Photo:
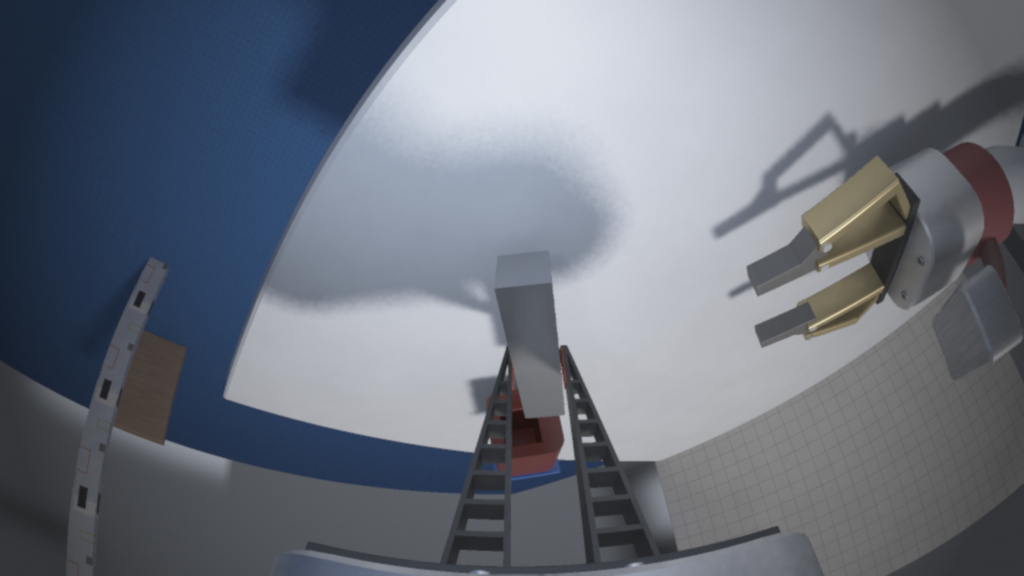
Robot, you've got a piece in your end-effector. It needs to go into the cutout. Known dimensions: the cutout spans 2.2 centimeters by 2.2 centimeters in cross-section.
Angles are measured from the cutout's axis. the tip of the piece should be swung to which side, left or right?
left
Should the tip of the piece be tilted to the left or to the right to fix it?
The tip should be tilted to the left.
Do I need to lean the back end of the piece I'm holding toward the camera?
Yes.
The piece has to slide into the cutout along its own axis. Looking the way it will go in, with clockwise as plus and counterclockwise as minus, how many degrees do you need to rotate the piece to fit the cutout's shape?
-9°
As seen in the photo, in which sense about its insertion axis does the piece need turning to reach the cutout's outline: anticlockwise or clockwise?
anticlockwise
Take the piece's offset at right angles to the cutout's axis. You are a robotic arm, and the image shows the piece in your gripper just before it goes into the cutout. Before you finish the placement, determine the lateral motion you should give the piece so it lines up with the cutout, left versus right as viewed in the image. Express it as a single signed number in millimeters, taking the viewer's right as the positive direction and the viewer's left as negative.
-11.2 mm
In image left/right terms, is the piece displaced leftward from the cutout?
No
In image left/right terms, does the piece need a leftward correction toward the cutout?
Yes
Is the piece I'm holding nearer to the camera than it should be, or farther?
It's farther than it should be.
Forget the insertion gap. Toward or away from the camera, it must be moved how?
Toward the camera
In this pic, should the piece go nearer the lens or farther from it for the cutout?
Nearer
